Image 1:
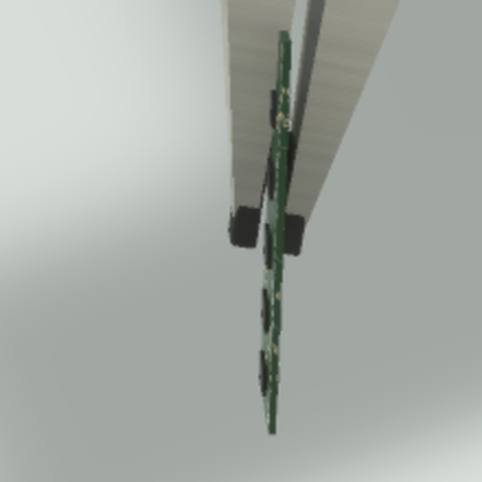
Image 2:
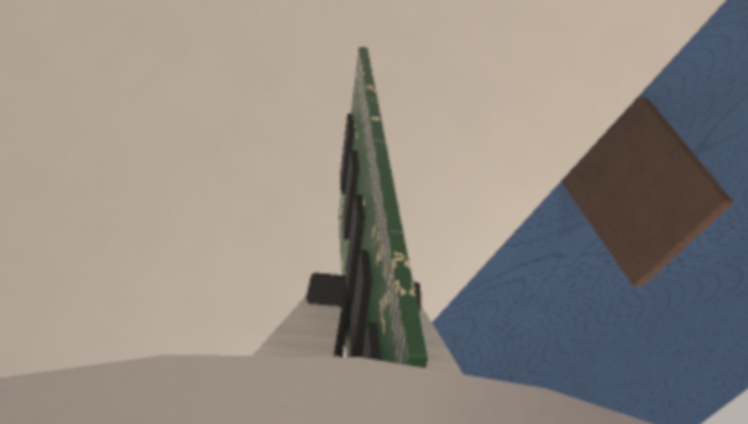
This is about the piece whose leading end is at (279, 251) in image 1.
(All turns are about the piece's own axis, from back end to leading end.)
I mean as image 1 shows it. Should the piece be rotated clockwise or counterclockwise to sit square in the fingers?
clockwise
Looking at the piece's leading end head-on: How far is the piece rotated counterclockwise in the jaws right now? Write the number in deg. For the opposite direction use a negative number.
6.3
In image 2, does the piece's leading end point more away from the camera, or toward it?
toward
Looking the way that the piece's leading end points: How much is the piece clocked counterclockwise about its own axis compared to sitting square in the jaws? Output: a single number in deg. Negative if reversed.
-6.3
